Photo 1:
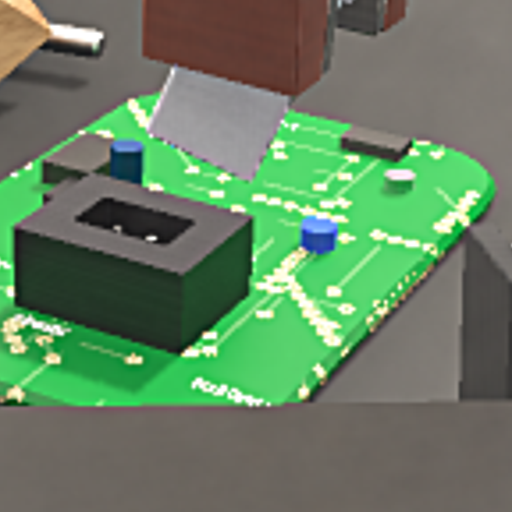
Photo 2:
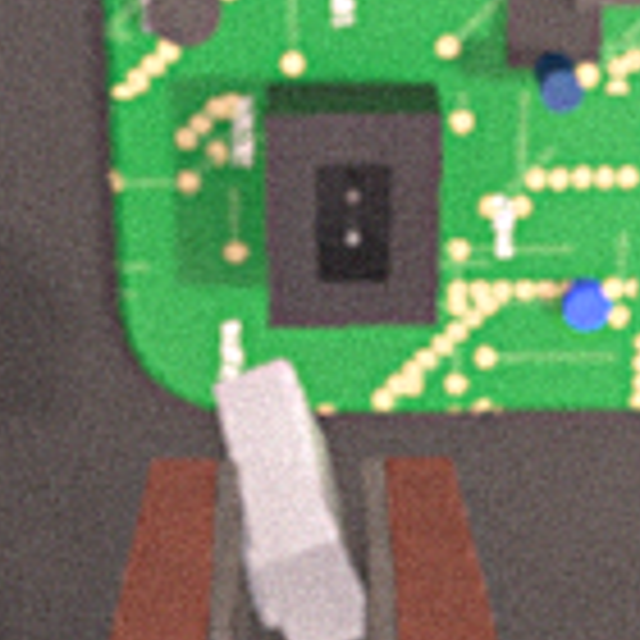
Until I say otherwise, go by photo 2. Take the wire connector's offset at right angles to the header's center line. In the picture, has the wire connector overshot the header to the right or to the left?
It has overshot to the left.
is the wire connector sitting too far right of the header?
no
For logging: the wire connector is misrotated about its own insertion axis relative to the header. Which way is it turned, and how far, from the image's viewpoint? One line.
counterclockwise 18.3 degrees
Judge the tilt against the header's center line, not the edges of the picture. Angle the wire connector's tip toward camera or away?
away
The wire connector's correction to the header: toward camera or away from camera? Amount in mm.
Toward camera, 12 mm.
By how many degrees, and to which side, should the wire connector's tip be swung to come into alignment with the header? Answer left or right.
10.4 degrees, right
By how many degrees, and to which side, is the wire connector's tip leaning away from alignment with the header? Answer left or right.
10.4 degrees, left
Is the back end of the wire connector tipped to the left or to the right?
right
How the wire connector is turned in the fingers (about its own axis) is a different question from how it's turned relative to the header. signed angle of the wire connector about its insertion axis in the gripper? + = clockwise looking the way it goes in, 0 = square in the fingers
-16.5°
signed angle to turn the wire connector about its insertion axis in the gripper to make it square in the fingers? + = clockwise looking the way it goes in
+16.5°
